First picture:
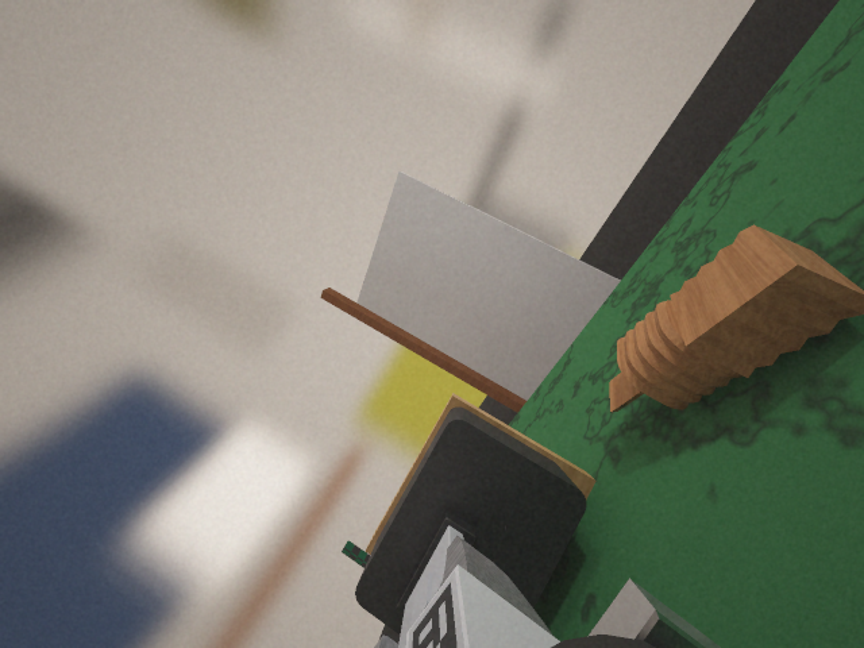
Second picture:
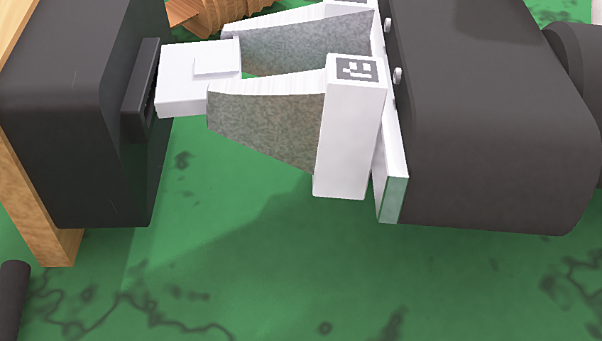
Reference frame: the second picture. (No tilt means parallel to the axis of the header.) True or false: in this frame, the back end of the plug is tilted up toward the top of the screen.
True
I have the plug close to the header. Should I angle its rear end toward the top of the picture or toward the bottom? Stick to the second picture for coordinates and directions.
Bottom
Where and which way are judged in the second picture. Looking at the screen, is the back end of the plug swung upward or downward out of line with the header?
upward
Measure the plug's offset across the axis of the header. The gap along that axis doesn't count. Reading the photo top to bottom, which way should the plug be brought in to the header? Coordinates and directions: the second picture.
Toward the bottom
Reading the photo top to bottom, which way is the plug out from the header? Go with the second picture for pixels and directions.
Toward the top
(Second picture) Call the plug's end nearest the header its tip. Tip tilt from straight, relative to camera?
4.4° toward the camera.
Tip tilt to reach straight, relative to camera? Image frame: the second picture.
4.4° away from the camera.
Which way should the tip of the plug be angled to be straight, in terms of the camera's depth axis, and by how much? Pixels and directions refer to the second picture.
Away from the camera, 4.4°
